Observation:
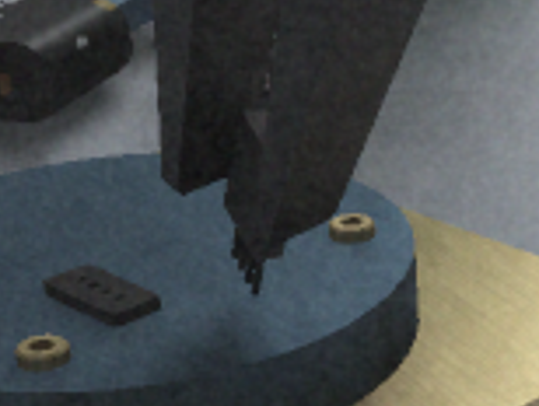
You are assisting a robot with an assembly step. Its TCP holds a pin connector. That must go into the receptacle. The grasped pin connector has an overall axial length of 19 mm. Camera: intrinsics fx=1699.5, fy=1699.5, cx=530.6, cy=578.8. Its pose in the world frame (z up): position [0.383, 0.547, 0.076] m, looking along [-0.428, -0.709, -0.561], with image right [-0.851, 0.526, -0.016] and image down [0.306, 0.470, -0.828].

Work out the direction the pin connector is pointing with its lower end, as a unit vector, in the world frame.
[0.16, -0.25, -0.96]
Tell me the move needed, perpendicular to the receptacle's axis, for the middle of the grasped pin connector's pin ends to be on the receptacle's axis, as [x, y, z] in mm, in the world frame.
[14.7, -8.7, 0.0]
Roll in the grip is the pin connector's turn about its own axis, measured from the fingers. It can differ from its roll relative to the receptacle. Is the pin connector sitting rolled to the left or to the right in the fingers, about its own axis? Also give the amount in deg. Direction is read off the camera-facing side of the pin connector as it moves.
Left, 30.9°
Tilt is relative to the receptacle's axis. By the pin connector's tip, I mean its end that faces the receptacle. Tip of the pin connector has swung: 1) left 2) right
1
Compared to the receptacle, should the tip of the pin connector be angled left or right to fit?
Right.
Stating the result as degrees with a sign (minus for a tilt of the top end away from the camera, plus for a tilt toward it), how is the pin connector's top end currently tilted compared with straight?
+10.7°
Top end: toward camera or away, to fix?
away
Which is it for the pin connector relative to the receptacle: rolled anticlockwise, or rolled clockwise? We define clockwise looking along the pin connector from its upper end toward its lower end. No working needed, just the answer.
Clockwise
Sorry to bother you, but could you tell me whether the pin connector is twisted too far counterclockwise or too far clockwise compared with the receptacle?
Clockwise
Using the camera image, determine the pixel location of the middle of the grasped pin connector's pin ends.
[244, 275]
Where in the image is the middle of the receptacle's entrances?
[100, 288]
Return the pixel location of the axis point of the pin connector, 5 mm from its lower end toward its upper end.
[250, 239]
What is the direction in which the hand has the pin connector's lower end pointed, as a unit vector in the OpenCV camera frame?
[-0.25, 0.73, 0.64]
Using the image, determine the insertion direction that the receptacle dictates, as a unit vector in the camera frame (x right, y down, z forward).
[0.02, 0.83, 0.56]
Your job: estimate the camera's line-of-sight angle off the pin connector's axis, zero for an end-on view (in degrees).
57.5°
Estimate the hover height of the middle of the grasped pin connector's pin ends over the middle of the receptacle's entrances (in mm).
1.2 mm
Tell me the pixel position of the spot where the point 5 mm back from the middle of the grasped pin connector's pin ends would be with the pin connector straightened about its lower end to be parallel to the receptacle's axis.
[239, 235]
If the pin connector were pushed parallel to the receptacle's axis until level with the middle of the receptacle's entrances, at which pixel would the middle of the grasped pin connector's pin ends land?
[245, 284]
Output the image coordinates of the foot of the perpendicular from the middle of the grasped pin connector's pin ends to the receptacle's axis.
[98, 279]
